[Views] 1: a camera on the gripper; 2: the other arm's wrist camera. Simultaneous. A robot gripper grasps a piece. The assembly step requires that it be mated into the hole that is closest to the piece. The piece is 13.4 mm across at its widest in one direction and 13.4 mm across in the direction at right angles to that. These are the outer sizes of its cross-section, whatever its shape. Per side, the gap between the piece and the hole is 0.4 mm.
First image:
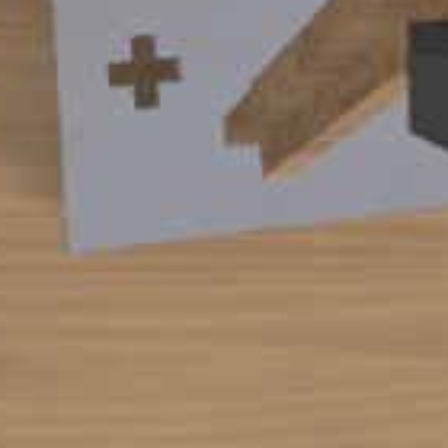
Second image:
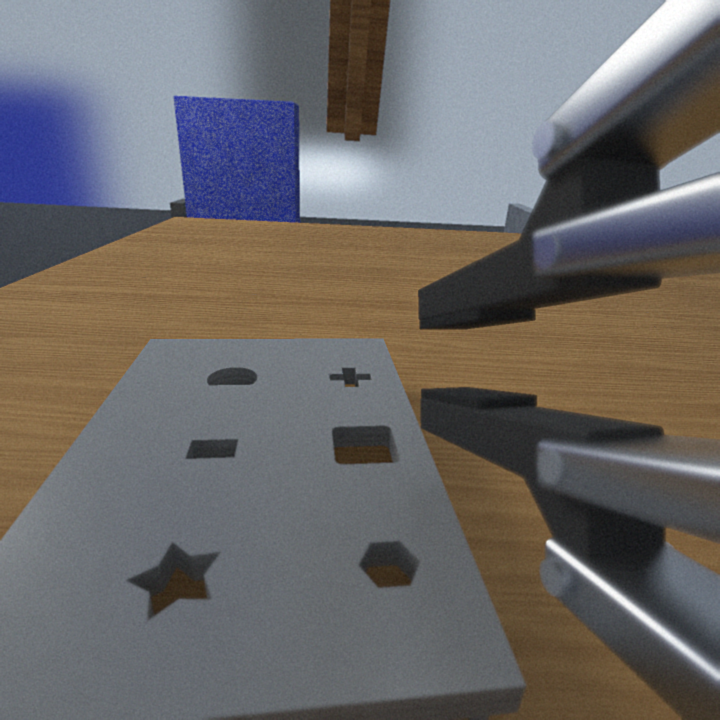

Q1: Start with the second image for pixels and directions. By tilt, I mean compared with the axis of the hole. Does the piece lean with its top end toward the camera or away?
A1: toward
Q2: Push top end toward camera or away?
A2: away
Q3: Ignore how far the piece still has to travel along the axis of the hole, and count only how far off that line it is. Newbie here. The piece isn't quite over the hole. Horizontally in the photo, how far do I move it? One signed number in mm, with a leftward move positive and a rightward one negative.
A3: -2.6 mm
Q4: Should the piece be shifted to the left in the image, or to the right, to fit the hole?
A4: It should be shifted to the right.
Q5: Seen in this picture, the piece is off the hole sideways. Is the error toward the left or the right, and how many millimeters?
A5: Toward the left, 2.6 mm
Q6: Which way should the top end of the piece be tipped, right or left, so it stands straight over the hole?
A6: It should be tipped left.
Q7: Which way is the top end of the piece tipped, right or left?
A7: It's tipped right.
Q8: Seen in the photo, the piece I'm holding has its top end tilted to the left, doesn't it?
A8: No
